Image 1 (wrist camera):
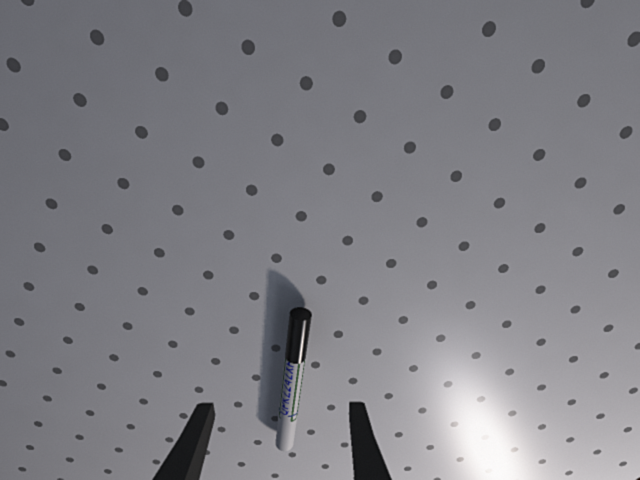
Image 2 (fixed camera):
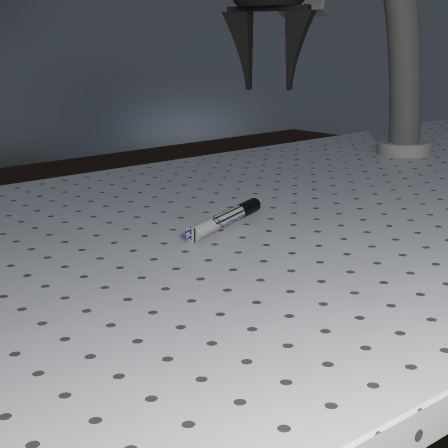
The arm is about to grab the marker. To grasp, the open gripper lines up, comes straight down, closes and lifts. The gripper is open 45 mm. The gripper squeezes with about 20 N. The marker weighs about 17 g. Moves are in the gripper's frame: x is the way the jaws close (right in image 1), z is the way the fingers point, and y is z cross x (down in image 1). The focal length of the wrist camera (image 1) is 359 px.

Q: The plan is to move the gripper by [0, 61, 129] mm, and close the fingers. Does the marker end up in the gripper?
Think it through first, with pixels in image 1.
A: Open fingertips: [269, 318] and [330, 318]
Their height above the table: 6 mm
Way in: clear.
The fingers overlap it by 10 mm from their tips.
Width at the pads: 16 mm
Once gripped, the pads press on it about 5° from head-on.
Weight: about 17 g
Center of mass: [291, 384], 64 mm horizontally from the middle of where it's gripped
The pads can hold that.
Answer: Yes.
